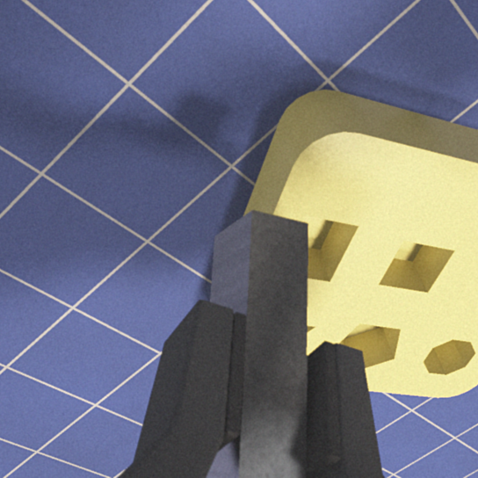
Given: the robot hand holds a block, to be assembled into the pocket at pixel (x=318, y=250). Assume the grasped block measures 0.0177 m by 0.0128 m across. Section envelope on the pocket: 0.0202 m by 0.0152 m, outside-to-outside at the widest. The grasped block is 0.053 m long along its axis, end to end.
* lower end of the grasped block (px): [260, 228]
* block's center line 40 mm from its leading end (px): [251, 432]
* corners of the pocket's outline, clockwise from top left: [305, 215], [359, 226], [330, 282], [278, 273]
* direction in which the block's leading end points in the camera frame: [0.02, -0.93, 0.37]
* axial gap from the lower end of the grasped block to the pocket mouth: 20.3 mm
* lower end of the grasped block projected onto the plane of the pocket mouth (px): [250, 175]
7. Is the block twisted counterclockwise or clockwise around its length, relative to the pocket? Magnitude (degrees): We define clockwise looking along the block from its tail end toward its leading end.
clockwise, 8°
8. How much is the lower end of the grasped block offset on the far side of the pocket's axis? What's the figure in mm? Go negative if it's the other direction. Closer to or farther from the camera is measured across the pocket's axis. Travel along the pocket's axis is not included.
-28.3
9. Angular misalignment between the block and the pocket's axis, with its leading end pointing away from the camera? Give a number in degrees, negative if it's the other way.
-29
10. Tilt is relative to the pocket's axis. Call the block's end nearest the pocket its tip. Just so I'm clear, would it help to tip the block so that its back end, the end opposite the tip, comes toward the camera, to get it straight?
Yes
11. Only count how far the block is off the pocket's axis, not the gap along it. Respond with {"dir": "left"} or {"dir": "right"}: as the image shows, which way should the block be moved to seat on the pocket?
{"dir": "right"}
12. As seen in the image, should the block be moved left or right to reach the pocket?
Right
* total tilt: 32°
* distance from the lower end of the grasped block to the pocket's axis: 30.7 mm
